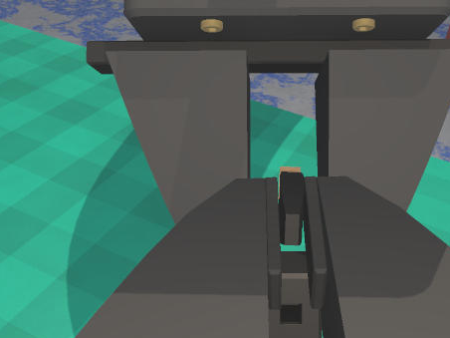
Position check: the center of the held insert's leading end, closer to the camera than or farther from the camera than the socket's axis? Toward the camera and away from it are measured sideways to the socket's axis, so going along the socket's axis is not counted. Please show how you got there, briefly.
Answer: Tip at (289, 176), socket at (291, 314)
Gap along the axis ≈ 0.4 mm
Pushed straight in, it lands at (289, 176)
Its miss has a component of 136.5 px closer to the camera
Scale that way ≈ 4.41 px/mm
Offset = 136.5 / 4.41 = 31.0 mm
Answer: Closer
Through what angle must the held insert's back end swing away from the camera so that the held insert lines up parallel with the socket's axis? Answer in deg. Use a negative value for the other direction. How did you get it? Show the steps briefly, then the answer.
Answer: Tip at (289, 176)
30 mm back along its center line: (291, 210)
If it were straight, that would be at (299, 211)
The difference has a component of 1.4 px closer to the camera
At about 6.19 px/mm, that's 1.4 / 6.19 = 0.2 mm
Its back end leans asin(0.2 / 30) = 0° that way
Answer: 0
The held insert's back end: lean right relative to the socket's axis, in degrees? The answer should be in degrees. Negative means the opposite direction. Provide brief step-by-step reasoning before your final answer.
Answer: Tip at (289, 176)
30 mm back along its center line: (291, 210)
If it were straight, that would be at (299, 211)
The difference has a component of 7.8 px left
At about 6.34 px/mm, that's 7.8 / 6.34 = 1.2 mm
Its back end leans asin(1.2 / 30) = 2° that way, so its tip points right
Answer: -2
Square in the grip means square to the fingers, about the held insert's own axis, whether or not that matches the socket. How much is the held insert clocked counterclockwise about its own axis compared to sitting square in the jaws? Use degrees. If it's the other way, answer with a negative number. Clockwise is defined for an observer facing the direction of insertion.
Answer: -3
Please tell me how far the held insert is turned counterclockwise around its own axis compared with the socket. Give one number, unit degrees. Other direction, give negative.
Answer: -2
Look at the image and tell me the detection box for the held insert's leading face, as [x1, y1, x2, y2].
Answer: [279, 166, 299, 186]
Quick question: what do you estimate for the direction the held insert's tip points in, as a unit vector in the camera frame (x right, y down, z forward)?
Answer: [0.04, -0.13, 0.99]
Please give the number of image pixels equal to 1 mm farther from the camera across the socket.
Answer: 4.3
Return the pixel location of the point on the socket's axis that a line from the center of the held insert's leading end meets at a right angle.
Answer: (291, 314)
